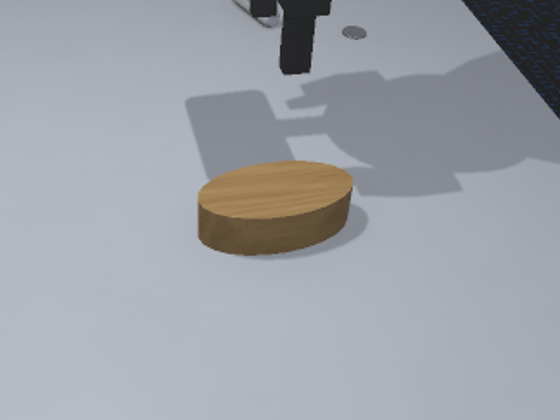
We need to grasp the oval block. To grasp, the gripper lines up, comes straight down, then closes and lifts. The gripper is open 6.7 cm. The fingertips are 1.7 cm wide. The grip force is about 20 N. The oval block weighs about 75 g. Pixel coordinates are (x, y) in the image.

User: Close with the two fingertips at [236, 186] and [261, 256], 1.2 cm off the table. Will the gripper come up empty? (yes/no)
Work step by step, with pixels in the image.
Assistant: Way in: clear.
The fingers overlap it by 1.8 cm from their tips.
Width at the pads: 5.1 cm
Once gripped, the pads press on it about 10° from head-on.
Weight: about 75 g
Center of mass: [275, 206], 1.9 cm horizontally from the middle of where it's gripped
The pads can hold that.
Answer: no
